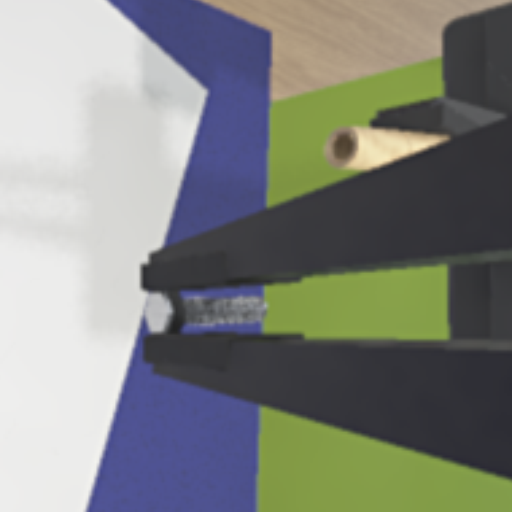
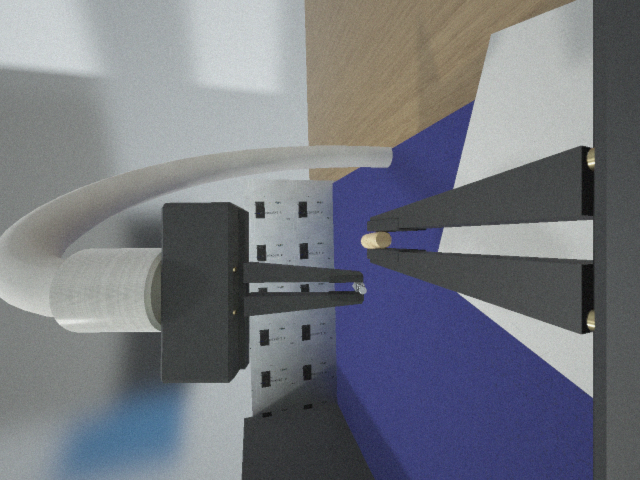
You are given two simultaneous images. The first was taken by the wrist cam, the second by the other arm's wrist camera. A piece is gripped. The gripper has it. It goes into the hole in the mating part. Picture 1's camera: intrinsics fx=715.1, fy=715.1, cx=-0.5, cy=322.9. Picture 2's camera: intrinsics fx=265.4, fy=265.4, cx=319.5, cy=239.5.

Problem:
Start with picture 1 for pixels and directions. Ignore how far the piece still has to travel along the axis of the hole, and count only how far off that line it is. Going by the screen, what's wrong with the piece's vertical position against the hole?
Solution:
It's low

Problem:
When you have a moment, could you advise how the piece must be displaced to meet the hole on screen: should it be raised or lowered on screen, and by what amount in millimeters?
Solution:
Raised, 38 mm

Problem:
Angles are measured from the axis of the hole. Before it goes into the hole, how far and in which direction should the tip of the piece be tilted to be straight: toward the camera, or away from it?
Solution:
3° away from the camera
